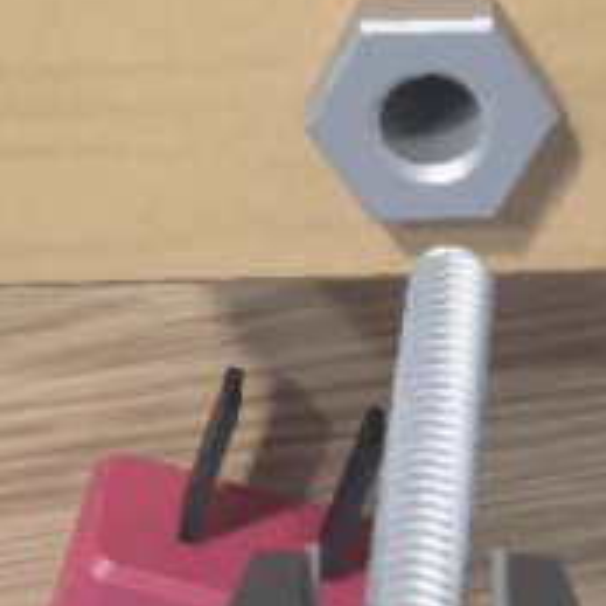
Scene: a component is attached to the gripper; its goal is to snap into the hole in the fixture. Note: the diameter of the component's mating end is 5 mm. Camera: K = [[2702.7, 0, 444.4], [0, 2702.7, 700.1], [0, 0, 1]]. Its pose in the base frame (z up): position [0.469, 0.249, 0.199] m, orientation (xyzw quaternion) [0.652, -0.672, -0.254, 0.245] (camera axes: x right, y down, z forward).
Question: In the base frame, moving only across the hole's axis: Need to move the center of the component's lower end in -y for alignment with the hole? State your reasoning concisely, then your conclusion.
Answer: Move right ≈ -1.3 mm, along [-0.04, -1.00, 0.00]
Move away from the camera ≈ -1.1 mm, along [-1.00, 0.04, 0.00]
y: -1.3 × -1.0 + -1.1 × 0.04 = 1.3 mm
=> No

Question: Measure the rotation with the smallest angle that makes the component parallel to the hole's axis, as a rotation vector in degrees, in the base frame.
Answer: [4, 0, 0]

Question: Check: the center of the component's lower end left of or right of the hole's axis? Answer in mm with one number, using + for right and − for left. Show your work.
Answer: Tip at [452, 280], hole at [430, 126]
Gap along the axis ≈ 15.4 mm
Pushed straight in, it lands at [452, 143]
Its miss has a component of 21.9 px right
Scale that way ≈ 16.45 px/mm
Offset = 21.9 / 16.45 = 1.3 mm
=> 1.3

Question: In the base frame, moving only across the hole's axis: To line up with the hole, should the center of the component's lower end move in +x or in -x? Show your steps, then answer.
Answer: Move right ≈ -1.3 mm, along [-0.04, -1.00, 0.00]
Move away from the camera ≈ -1.1 mm, along [-1.00, 0.04, 0.00]
x: -1.3 × -0.04 + -1.1 × -1.0 = 1.2 mm
=> +x

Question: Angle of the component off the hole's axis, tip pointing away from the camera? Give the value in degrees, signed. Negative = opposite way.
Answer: 0

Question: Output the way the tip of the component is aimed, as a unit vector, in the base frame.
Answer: [0.00, -0.06, -1.00]

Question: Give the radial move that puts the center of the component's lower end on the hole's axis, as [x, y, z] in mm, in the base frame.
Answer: [1.2, 1.3, 0.0]

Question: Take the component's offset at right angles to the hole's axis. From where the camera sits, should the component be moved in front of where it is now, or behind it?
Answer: in front
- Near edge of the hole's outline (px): [430, 79]
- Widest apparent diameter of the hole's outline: 104 px
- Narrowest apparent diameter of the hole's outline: 92 px
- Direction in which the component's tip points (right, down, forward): [0.06, -0.66, 0.75]
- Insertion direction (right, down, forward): [0.00, -0.66, 0.75]
